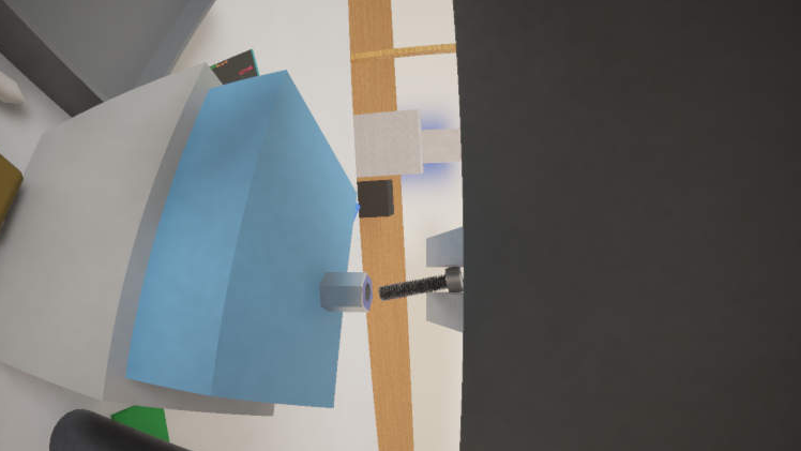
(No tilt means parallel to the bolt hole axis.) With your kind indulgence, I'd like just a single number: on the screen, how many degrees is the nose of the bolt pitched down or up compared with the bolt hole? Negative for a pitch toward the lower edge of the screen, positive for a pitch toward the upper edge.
-11°

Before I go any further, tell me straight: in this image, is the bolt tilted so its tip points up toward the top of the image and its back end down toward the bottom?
No
